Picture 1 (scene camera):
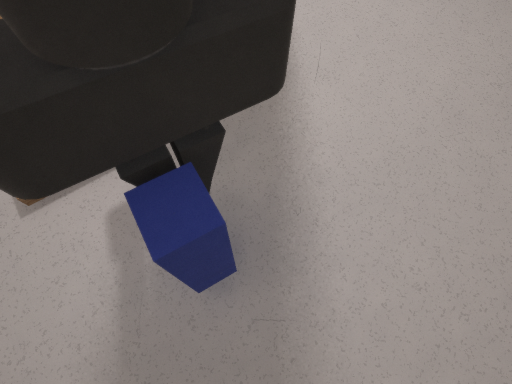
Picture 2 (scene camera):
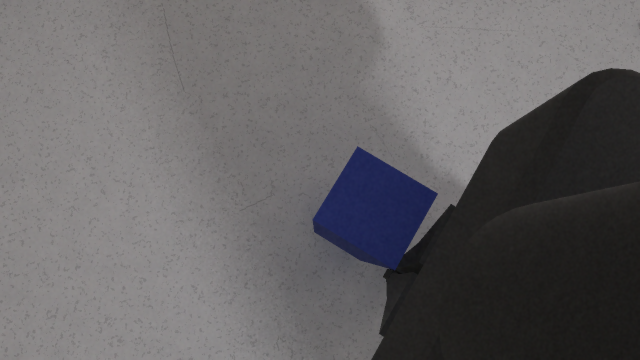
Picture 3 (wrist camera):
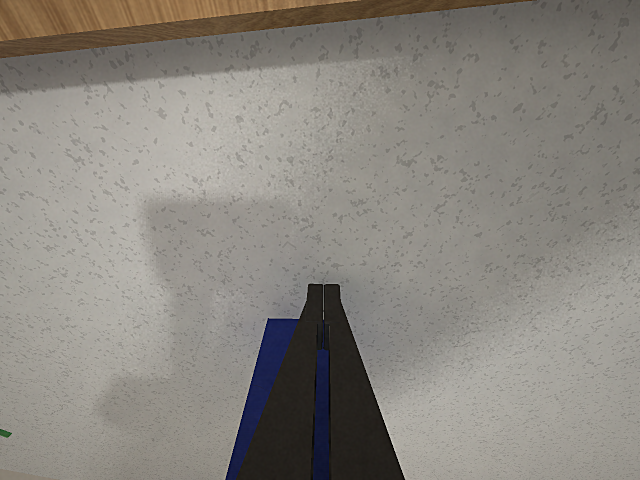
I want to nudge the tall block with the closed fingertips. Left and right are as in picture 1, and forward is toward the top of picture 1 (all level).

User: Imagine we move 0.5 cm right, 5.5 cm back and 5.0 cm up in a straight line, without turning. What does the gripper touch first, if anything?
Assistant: The tall block
